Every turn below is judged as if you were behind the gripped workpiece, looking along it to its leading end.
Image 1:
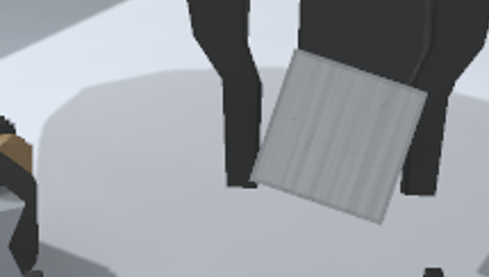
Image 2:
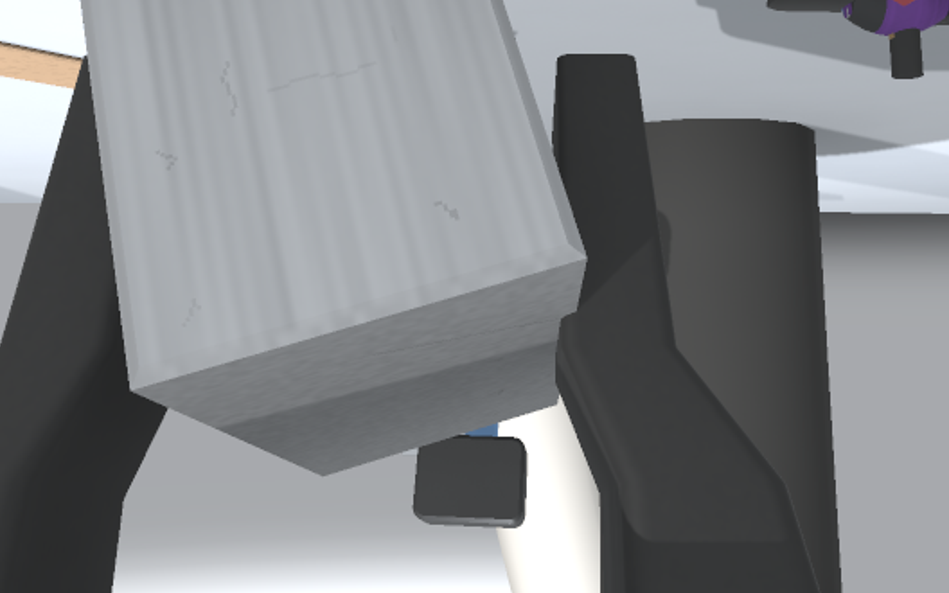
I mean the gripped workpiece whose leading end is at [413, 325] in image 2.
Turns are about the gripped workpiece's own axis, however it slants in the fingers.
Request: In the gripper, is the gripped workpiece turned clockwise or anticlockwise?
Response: anticlockwise
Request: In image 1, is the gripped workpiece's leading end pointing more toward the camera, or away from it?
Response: toward
